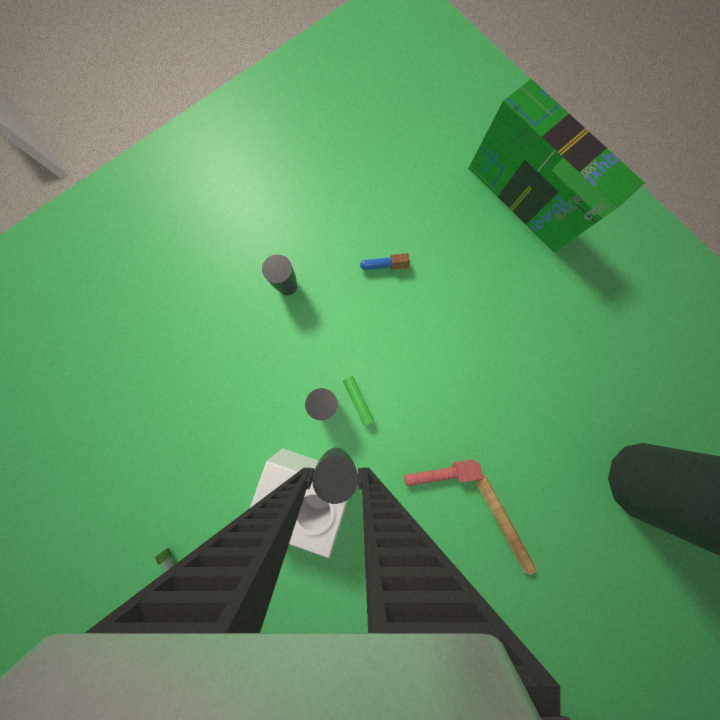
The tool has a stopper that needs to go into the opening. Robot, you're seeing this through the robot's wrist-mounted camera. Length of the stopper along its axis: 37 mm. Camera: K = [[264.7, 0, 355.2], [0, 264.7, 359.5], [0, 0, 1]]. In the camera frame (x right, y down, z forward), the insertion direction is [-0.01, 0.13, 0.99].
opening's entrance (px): [313, 512]
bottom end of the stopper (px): [335, 462]
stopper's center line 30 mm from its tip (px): [335, 475]
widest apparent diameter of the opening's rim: 37 px
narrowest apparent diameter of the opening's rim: 34 px
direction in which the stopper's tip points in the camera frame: [-0.07, 0.12, 0.99]
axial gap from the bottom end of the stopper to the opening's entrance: 11.6 mm
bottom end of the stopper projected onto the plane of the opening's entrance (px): [336, 458]
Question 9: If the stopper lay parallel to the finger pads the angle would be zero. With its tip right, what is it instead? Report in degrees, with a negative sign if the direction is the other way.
-4
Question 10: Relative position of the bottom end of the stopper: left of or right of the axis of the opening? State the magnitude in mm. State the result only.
right, 5.1 mm
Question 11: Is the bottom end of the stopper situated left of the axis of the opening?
no
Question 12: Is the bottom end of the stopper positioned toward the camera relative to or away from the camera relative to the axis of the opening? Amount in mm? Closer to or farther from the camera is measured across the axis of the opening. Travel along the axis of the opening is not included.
toward, 41.0 mm
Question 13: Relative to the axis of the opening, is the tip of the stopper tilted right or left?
left
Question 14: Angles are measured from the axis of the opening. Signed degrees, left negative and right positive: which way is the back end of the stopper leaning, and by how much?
+3°
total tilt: 3°
